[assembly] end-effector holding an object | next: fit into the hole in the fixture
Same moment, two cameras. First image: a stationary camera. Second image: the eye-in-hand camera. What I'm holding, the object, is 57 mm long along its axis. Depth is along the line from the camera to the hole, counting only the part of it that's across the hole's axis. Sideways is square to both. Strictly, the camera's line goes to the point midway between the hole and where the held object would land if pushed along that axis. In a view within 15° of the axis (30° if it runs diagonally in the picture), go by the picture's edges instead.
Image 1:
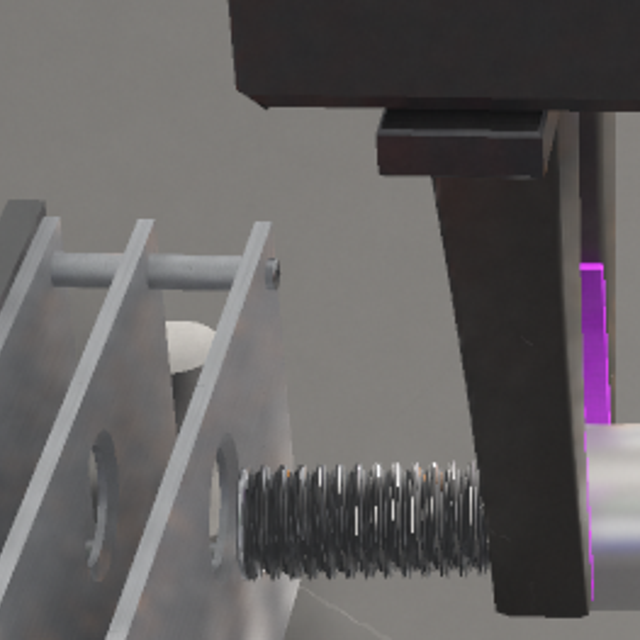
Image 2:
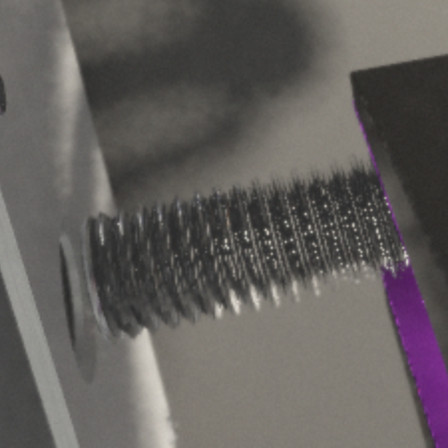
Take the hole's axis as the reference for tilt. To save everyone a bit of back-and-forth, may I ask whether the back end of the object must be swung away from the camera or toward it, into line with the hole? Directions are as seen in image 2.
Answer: Away

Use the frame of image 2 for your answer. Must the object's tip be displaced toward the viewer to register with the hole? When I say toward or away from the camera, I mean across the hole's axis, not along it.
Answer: yes

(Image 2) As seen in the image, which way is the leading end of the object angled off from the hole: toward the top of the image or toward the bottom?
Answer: bottom
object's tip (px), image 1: (242, 523)
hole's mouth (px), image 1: (225, 509)
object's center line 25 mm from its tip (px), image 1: (427, 520)
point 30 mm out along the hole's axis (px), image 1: (445, 516)
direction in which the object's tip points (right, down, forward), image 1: [-1.00, 0.03, 0.09]
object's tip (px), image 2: (96, 278)
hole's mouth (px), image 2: (79, 294)
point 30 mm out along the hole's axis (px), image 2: (314, 254)
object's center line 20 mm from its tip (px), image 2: (248, 243)
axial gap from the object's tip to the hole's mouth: 2 mm
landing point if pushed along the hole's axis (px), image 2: (79, 281)
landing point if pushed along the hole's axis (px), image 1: (226, 522)
